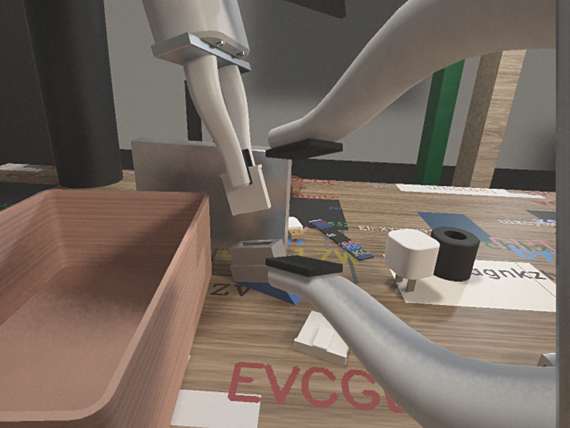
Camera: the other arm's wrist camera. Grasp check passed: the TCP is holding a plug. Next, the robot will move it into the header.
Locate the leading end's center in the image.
(251, 211)
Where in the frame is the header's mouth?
(255, 243)
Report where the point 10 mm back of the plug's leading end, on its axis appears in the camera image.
(247, 197)
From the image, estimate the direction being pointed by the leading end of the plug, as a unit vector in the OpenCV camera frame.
[0.25, 0.95, 0.20]
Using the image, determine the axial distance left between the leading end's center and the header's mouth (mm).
23.3
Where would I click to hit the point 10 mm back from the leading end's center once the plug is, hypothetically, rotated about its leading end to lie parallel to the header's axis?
(248, 197)
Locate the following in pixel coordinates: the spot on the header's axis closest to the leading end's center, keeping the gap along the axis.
(246, 211)
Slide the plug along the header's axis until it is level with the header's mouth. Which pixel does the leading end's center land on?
(260, 243)
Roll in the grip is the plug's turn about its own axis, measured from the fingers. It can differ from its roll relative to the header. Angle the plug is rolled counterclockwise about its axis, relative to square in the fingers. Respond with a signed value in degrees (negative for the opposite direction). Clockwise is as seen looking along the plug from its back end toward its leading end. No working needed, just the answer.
-5.1
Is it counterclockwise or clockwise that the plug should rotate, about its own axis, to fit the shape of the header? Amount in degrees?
12.6° clockwise
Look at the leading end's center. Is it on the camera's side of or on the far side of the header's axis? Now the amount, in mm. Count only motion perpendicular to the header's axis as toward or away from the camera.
Unclear from this view: probably between 11.0 mm to the camera's side and 1.0 mm to the camera's side. I'd look again from closer, or from another side.
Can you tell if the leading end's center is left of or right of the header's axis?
Right
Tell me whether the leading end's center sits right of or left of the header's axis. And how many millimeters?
3.3 mm right
